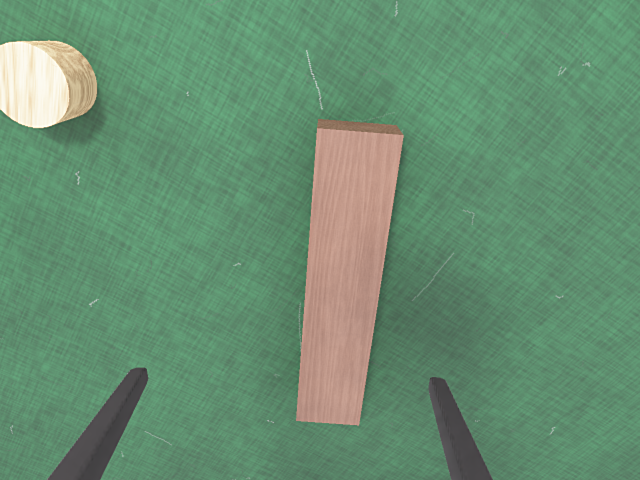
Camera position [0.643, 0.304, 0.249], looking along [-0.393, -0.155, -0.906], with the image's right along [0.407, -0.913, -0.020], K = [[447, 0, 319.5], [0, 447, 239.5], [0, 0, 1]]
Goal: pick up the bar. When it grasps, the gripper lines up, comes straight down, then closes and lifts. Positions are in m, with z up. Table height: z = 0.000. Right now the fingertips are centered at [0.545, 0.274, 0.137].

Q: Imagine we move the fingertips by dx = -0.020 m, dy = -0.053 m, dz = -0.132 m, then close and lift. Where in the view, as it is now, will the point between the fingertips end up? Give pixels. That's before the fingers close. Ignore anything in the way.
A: [372, 280]

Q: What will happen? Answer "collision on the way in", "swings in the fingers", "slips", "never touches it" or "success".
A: success

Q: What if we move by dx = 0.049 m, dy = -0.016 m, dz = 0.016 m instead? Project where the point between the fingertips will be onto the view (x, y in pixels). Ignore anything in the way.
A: [414, 308]

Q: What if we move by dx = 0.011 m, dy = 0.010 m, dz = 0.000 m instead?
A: [270, 342]
